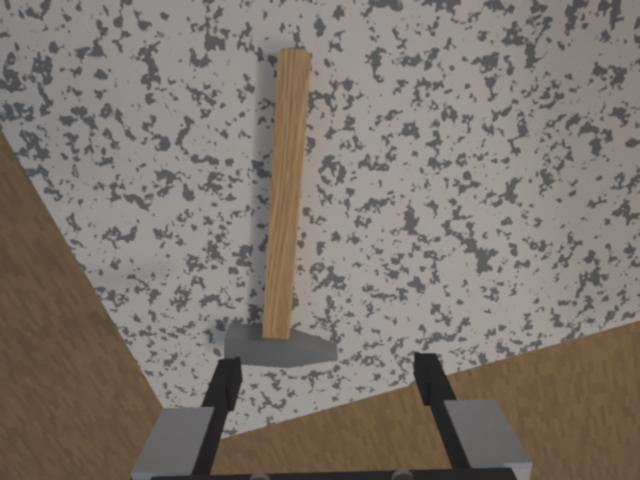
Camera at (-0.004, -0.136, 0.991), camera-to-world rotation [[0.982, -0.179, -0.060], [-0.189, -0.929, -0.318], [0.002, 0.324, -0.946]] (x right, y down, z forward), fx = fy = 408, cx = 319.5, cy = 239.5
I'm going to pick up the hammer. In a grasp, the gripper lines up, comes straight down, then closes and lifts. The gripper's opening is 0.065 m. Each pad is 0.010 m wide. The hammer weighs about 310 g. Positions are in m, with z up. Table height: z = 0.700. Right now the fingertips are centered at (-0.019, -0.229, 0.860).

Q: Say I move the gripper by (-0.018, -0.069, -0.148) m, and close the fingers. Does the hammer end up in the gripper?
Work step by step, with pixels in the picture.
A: Open fingertips: (276, 327) and (359, 324)
Their height above the table: 0.012 m
Way in: a finger hits the hammer at (274, 325).
Answer: No
